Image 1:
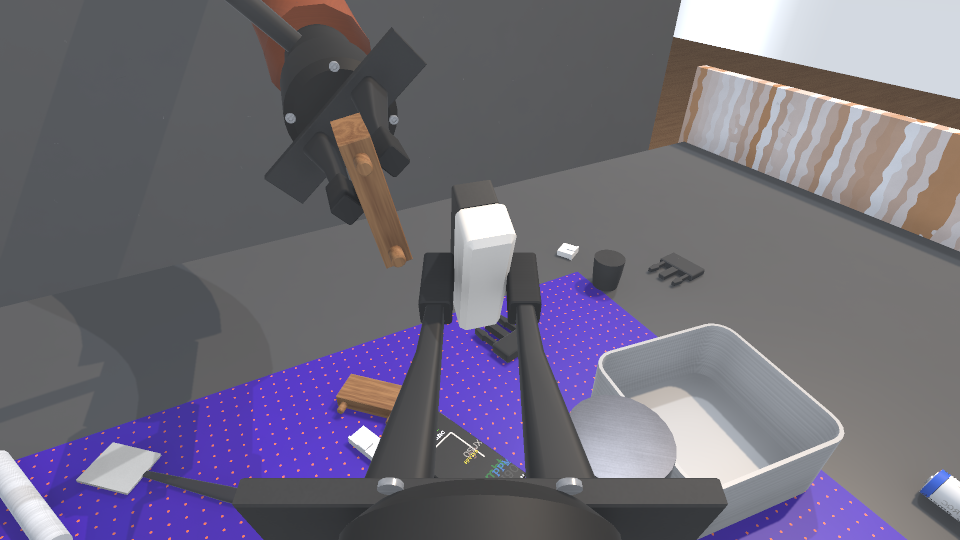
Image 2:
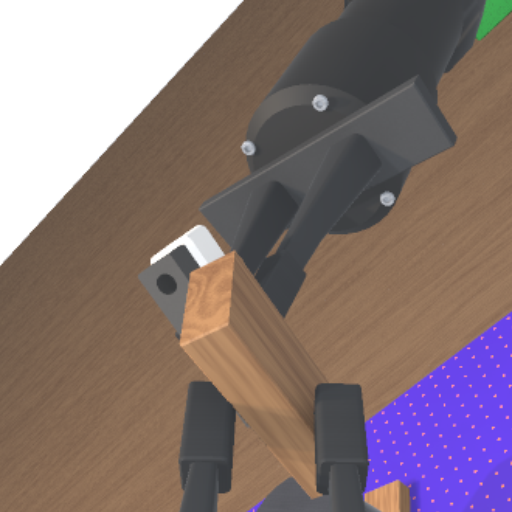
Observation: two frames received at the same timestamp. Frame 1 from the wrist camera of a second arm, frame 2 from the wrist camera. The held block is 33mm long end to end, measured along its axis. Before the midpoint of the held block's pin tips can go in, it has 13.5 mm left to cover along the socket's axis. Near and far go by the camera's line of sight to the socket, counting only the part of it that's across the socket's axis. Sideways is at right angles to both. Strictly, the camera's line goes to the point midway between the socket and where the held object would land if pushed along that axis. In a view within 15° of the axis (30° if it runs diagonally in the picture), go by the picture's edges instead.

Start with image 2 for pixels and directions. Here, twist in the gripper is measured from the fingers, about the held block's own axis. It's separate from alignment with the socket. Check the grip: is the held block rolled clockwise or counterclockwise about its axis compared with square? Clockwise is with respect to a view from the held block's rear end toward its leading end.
counterclockwise

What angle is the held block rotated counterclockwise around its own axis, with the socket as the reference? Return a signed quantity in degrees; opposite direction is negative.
-8

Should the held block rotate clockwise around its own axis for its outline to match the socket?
no

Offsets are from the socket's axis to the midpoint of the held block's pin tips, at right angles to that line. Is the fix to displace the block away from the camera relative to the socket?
Yes

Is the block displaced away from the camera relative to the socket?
No

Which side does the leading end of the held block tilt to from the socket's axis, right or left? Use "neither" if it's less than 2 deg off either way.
left

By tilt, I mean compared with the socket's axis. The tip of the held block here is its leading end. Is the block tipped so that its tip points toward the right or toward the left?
Its tip points toward the left.

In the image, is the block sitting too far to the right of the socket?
Yes

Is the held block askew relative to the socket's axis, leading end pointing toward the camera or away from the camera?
toward

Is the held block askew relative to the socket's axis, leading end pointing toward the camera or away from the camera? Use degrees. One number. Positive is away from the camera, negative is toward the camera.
-2
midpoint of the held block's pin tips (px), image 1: (383, 219)
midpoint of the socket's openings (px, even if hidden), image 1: (468, 233)
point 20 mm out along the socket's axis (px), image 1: (455, 191)
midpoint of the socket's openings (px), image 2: (210, 345)
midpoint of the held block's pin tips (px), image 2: (276, 324)
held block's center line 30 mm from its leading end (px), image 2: (275, 411)
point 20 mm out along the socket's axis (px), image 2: (181, 377)
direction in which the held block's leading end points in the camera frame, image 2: [-0.01, -0.71, 0.71]
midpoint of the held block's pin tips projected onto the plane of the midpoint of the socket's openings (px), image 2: (292, 303)
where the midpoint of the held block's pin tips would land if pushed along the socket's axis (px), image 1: (389, 249)
